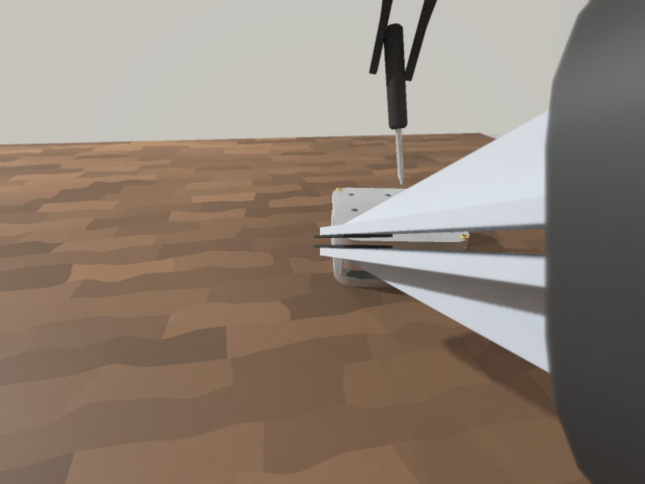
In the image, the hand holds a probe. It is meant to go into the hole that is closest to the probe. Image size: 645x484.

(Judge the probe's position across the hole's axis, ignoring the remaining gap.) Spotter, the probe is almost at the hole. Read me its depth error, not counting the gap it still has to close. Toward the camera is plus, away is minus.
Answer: +4 mm
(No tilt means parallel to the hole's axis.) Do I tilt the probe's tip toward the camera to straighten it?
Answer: No.
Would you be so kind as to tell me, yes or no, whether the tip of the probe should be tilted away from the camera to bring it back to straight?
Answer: Yes
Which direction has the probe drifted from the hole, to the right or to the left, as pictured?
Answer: It has drifted to the right.
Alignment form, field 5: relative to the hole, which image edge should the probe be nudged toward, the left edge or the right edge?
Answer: Left edge
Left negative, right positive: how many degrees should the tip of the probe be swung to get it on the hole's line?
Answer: -11°
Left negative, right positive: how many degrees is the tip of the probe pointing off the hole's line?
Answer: 11°
